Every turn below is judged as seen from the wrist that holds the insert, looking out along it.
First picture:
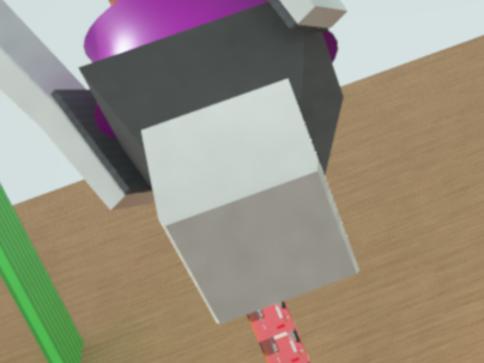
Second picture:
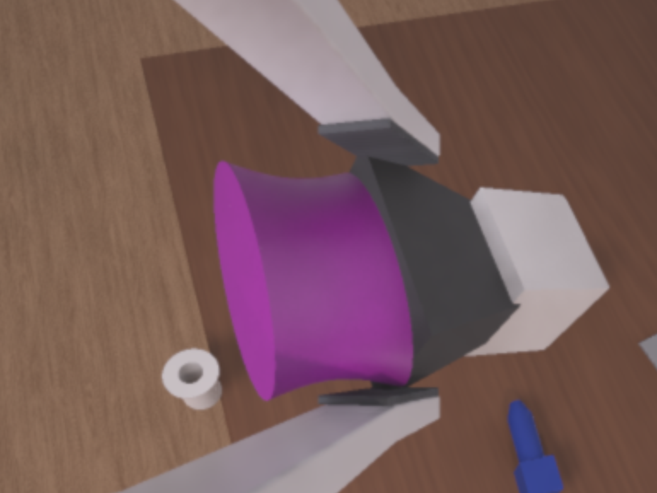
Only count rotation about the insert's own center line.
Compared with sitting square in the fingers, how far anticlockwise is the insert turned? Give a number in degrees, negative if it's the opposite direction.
31
